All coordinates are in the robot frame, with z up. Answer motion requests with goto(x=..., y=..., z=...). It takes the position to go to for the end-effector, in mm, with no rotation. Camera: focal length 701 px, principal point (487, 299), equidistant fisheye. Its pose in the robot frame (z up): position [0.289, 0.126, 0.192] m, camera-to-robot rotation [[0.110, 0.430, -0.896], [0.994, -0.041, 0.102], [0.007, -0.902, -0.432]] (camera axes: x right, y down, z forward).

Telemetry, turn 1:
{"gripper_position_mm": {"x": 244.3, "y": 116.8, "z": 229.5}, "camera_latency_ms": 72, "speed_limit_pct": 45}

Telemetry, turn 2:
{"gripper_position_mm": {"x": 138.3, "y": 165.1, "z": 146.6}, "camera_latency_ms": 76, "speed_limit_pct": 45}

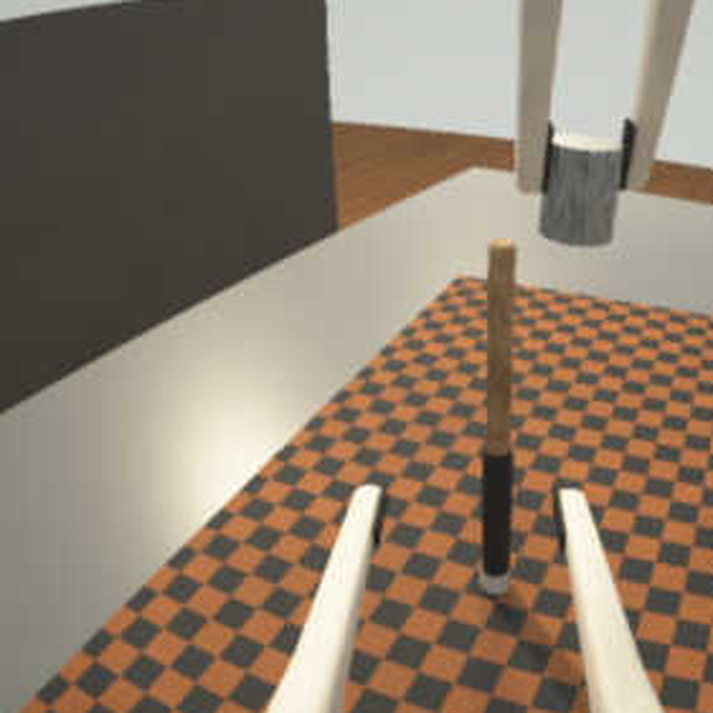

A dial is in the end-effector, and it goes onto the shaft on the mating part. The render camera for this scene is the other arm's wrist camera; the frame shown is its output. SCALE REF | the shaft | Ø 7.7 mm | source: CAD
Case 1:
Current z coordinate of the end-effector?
146.6
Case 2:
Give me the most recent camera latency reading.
76 ms
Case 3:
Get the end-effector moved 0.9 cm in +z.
goto(x=138.3, y=165.1, z=155.6)
